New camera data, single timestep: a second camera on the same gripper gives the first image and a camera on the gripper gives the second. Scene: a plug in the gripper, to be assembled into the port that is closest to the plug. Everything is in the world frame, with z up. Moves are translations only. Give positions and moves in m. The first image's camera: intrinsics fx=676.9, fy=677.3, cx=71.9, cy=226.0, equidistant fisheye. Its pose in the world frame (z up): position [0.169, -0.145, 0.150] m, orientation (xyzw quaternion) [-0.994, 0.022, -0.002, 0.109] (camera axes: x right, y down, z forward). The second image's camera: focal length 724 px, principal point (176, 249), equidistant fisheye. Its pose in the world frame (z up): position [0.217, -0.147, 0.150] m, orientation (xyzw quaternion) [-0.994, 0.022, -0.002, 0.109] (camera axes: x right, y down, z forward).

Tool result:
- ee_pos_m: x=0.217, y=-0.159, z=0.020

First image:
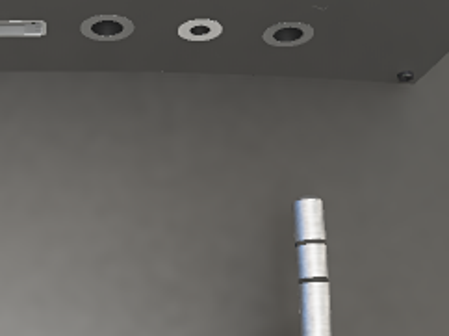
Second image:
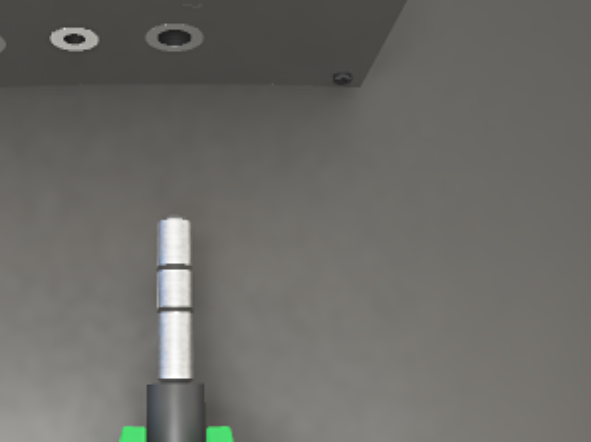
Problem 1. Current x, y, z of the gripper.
x=0.217, y=-0.159, z=0.020
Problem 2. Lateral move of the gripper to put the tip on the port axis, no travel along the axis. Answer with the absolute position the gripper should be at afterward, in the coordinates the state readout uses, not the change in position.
x=0.217, y=-0.159, z=0.020
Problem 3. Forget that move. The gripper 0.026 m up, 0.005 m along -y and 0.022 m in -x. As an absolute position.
x=0.195, y=-0.164, z=0.046
